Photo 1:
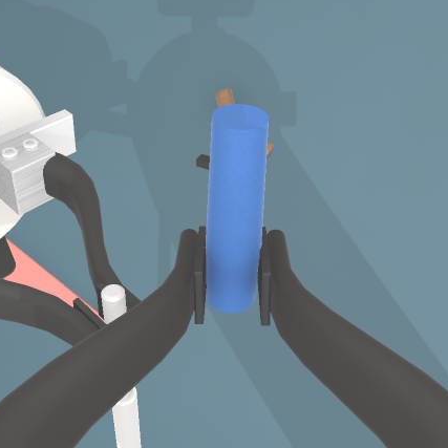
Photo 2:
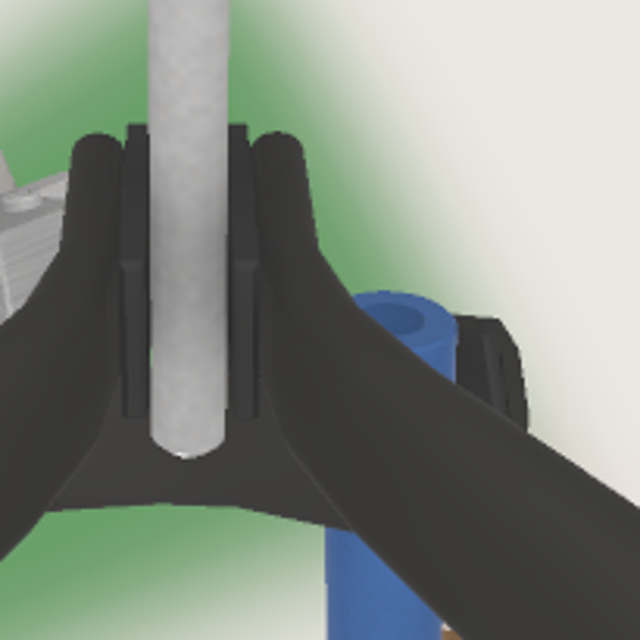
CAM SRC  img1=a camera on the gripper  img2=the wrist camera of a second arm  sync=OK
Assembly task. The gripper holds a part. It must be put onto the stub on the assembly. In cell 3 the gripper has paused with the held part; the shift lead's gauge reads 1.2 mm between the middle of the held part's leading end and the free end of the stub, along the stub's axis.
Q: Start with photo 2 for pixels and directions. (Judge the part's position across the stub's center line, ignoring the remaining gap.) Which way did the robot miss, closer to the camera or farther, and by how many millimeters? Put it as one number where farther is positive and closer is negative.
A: +23.1 mm
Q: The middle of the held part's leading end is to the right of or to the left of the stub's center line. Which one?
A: right
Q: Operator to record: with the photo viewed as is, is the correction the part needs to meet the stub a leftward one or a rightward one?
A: Leftward
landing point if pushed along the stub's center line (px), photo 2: (390, 306)
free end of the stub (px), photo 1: (112, 290)
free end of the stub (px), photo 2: (188, 442)
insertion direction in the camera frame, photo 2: [-0.02, -0.95, -0.32]
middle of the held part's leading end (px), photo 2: (390, 319)
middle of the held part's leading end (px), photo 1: (230, 295)
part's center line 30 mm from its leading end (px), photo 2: (384, 603)
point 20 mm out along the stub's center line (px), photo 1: (106, 228)
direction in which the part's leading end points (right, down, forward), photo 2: [-0.03, -0.96, -0.28]
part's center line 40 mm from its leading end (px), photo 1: (238, 151)
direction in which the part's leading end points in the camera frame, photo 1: [0.01, 0.81, 0.59]
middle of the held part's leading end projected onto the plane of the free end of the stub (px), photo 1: (230, 299)
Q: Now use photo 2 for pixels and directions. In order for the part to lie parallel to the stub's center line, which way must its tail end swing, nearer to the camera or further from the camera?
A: further
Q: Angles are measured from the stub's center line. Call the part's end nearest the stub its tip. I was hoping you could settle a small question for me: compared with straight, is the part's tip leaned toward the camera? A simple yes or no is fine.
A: No
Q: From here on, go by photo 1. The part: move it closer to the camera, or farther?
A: Farther
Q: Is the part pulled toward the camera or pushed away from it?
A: pulled
